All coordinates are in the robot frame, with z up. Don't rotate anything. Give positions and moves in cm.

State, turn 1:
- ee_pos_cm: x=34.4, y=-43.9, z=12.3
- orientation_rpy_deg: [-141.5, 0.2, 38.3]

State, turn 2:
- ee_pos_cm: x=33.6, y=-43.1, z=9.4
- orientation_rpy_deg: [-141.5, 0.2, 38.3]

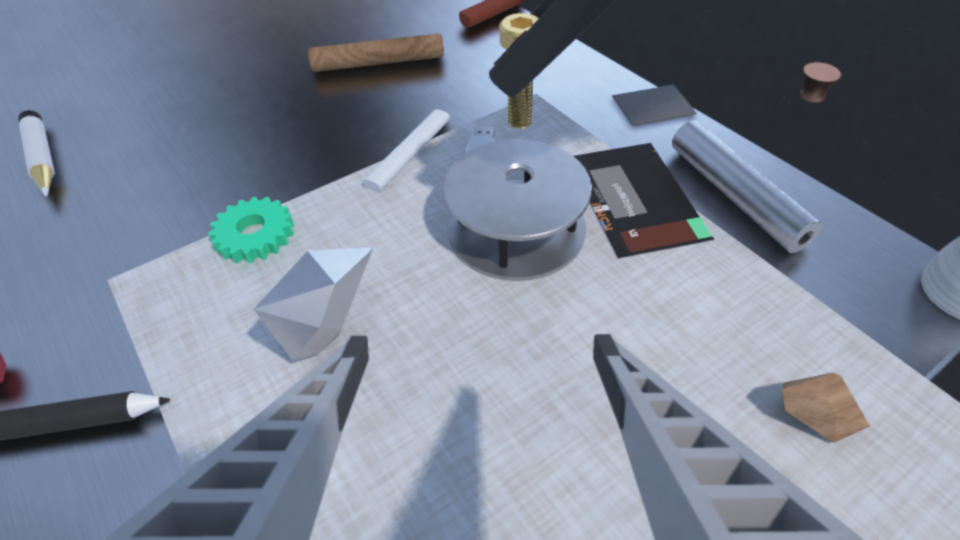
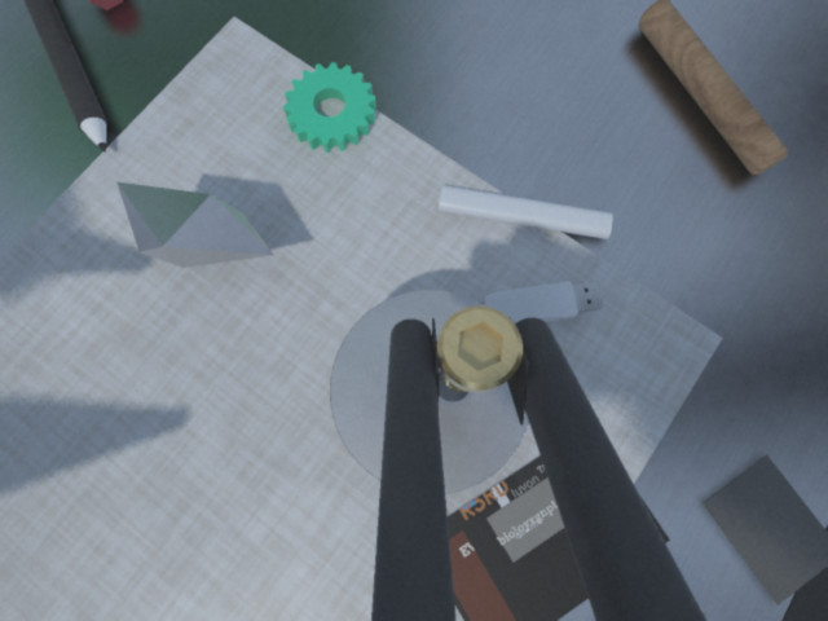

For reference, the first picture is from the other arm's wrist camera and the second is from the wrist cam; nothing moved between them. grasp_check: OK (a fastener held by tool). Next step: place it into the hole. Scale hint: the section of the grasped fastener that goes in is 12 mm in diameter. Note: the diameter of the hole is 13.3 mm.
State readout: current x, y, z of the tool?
x=33.6, y=-43.1, z=9.4
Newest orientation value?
[-141.5, 0.2, 38.3]
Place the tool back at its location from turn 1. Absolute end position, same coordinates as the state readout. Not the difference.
x=34.4, y=-43.9, z=12.3
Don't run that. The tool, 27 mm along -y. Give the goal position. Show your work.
Now at x=33.6, y=-43.1, z=9.4
Move by x=0.0, y=-2.7, z=0.0
x: 33.6 + 0.0 = 33.6
y: -43.1 - 2.7 = -45.8
z: 9.4 + 0.0 = 9.4
Answer: x=33.6, y=-45.8, z=9.4
